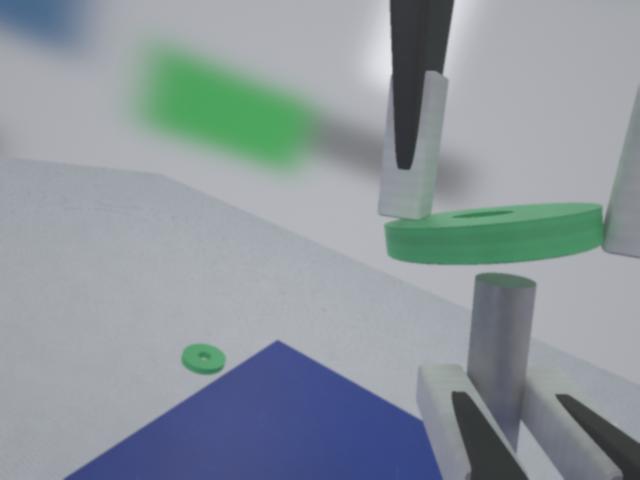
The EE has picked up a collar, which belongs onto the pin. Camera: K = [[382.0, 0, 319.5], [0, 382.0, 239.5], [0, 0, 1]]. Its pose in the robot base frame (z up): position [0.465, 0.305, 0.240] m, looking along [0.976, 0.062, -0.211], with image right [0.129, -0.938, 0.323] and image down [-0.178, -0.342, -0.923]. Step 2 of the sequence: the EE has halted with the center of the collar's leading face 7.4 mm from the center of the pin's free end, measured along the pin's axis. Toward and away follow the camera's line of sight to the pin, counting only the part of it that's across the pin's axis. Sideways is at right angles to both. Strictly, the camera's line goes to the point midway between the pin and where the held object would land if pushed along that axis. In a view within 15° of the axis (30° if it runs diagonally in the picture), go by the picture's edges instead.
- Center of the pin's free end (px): [505, 279]
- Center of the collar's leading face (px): [484, 245]
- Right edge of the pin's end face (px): [536, 283]
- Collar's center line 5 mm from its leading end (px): [482, 224]
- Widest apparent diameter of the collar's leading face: 217 px
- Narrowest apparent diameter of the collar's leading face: 31 px
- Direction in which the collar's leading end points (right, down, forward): [0.12, 0.99, 0.10]
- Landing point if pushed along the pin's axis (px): [481, 276]
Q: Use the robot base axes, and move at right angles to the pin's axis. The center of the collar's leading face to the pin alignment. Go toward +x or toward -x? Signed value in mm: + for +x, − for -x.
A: -2.2
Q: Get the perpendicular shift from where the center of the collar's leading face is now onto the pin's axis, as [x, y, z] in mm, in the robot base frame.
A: [-2.2, -4.3, 1.4]
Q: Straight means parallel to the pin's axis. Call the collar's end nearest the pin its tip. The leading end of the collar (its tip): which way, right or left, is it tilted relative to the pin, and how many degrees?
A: Right, 9°
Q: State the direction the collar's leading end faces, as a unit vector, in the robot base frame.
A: [-0.06, -0.44, -0.89]
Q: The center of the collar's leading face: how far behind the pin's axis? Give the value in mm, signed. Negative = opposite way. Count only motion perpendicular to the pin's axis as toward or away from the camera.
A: +0.7
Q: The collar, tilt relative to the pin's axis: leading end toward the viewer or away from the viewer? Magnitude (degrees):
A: 1 degree toward
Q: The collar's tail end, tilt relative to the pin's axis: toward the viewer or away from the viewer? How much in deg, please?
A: 1 degree away
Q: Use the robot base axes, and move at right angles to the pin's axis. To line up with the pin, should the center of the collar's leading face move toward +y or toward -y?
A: -y
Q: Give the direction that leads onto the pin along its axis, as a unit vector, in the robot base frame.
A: [0.00, -0.31, -0.95]
